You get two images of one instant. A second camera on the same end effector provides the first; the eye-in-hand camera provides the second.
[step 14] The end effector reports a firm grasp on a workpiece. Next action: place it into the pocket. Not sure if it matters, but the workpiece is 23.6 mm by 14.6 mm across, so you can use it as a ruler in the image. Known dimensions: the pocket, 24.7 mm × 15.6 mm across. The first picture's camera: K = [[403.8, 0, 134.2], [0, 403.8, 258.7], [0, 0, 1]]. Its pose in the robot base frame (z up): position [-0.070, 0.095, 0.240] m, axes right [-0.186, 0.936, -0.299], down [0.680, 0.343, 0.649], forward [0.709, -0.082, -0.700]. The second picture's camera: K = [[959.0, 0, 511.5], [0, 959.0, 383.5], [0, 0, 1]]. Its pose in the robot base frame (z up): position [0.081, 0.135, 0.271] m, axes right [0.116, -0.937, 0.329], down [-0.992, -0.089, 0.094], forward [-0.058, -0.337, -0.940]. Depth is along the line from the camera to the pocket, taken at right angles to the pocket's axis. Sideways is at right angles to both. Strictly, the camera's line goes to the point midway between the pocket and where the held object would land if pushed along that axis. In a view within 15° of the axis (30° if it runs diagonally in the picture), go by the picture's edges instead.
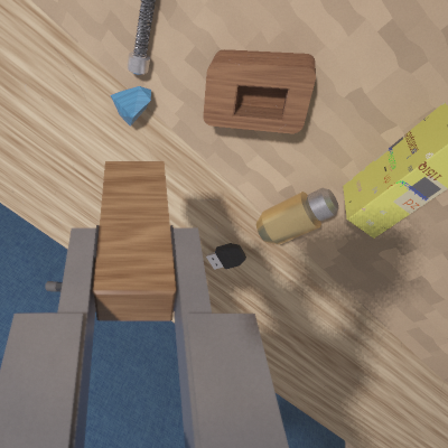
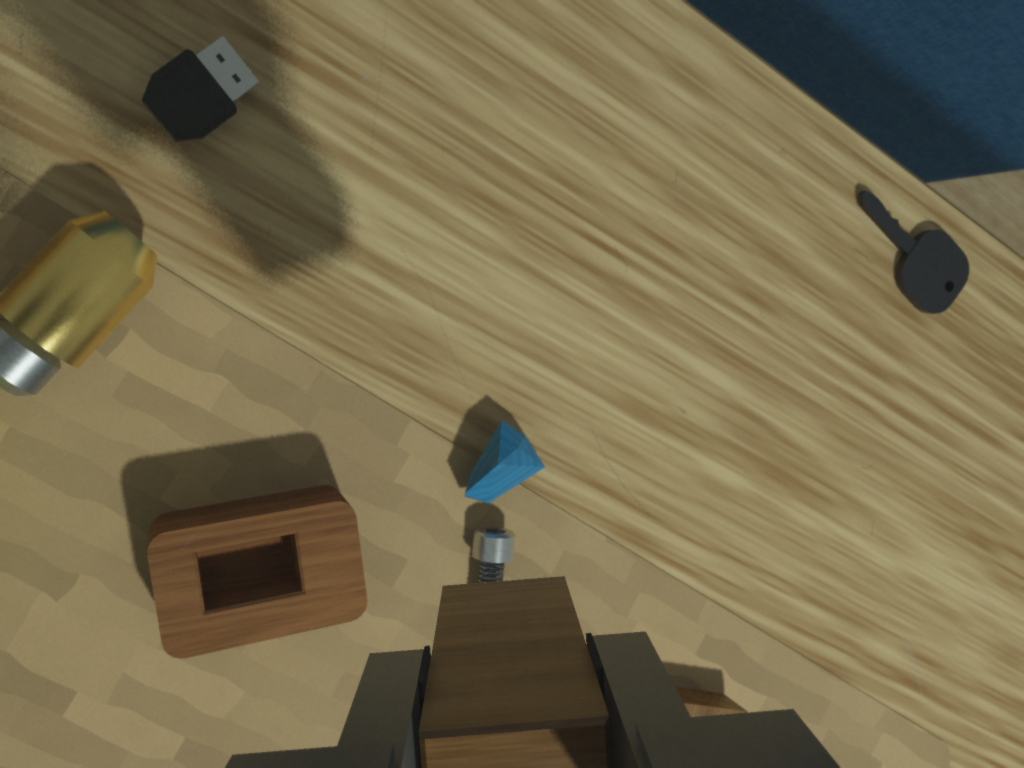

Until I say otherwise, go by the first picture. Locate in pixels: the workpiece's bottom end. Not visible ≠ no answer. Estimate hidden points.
(134, 175)
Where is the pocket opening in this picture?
(259, 103)
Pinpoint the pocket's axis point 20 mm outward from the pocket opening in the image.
(256, 119)
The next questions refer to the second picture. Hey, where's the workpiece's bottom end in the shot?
(506, 616)
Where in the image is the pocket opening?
(250, 572)
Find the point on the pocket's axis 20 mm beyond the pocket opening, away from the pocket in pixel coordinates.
(256, 596)
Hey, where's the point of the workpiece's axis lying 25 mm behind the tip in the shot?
(509, 661)
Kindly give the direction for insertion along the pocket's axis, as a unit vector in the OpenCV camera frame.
[-0.33, -0.09, 0.94]
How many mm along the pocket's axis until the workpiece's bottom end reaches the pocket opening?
77.3 mm
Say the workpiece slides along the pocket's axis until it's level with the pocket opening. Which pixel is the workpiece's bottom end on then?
(413, 524)
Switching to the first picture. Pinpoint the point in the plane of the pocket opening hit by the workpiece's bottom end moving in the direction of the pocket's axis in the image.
(176, 104)
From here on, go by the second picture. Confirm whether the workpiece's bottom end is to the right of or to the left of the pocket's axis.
right
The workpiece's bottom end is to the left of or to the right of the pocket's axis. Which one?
right
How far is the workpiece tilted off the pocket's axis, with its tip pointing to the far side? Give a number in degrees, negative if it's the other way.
+11
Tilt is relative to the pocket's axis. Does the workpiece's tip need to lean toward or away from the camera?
It needs to lean toward the camera.
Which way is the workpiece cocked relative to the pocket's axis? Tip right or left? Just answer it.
right
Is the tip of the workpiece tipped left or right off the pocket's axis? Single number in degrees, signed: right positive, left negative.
+14
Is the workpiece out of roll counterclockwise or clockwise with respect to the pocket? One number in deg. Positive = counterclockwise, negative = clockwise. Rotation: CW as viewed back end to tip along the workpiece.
-3
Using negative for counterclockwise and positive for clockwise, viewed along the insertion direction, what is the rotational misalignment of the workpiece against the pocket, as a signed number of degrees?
+3°
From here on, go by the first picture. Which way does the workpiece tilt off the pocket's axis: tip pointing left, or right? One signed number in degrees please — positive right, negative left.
-18
